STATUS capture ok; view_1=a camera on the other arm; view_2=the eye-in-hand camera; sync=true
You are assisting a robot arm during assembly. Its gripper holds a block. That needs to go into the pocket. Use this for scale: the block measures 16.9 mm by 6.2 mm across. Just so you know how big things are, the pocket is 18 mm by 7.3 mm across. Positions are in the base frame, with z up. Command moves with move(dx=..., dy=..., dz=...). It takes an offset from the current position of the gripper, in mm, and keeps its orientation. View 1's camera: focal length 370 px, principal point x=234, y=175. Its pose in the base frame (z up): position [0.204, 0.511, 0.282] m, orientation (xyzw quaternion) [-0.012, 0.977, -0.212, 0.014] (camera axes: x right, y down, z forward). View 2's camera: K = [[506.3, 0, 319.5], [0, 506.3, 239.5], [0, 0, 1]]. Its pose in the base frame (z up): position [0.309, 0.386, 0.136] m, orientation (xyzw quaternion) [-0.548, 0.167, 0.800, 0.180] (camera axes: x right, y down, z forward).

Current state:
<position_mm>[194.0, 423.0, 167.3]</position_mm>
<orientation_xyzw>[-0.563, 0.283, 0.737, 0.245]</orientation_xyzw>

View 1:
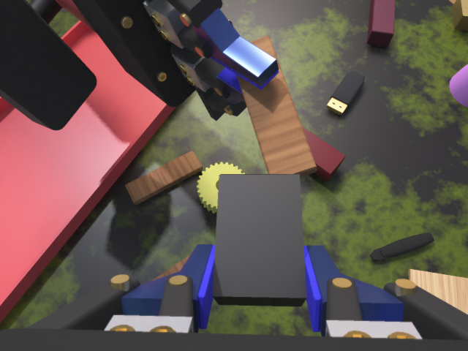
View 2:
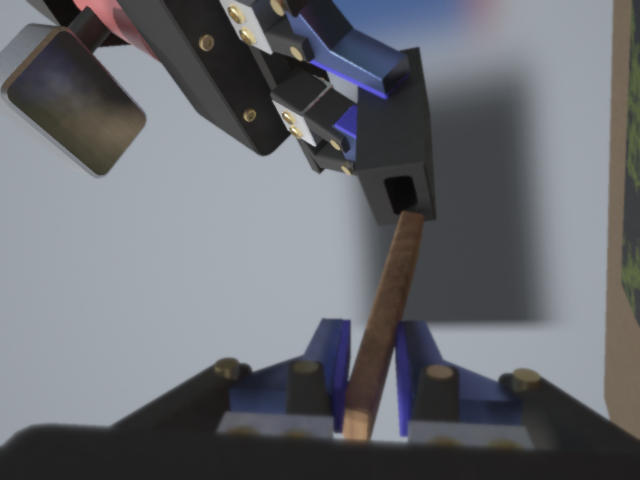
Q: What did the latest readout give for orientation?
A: [-0.563, 0.283, 0.737, 0.245]
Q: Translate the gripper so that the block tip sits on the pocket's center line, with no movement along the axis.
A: move(dx=13.4, dy=0.0, dz=-0.4)
